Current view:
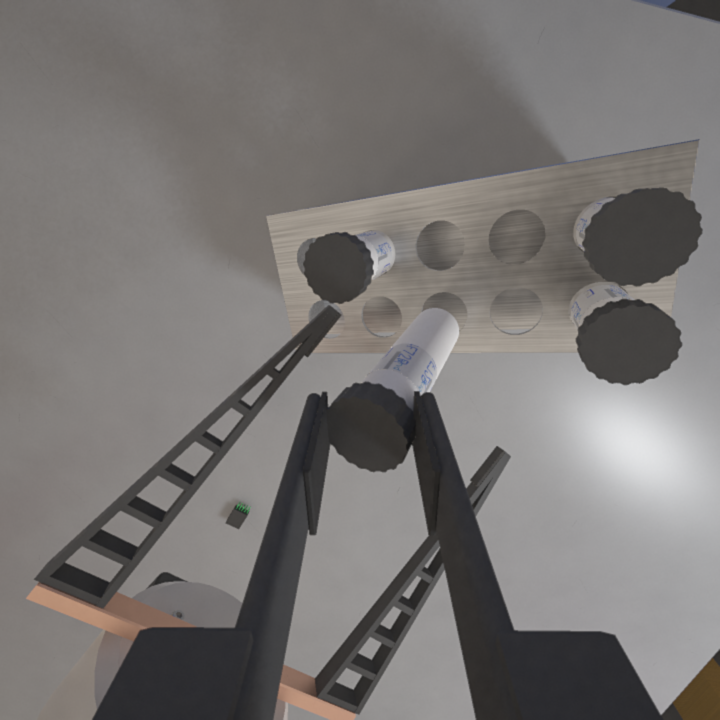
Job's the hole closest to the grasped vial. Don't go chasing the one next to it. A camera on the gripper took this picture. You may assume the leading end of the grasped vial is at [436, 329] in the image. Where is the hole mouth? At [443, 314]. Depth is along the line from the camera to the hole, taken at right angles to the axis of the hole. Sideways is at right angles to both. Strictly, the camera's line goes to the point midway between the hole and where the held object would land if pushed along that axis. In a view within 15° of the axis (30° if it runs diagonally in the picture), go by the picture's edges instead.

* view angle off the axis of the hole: 18°
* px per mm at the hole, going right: 2.1
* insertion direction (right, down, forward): [0.36, -0.38, 0.85]
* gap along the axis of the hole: 10.1 mm
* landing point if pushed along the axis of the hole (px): [440, 322]
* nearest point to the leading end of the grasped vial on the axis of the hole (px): [440, 320]
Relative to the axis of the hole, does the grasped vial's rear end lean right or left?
left
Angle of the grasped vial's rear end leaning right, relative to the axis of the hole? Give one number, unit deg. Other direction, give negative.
-2
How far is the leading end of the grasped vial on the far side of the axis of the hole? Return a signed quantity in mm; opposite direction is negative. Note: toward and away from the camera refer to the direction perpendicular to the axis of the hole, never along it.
4.3
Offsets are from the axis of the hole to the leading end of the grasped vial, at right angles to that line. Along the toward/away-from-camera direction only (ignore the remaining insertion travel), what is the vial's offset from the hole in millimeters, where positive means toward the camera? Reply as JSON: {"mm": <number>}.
{"mm": -4.3}
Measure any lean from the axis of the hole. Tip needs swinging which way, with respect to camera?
Away from the camera.
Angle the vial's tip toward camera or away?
away
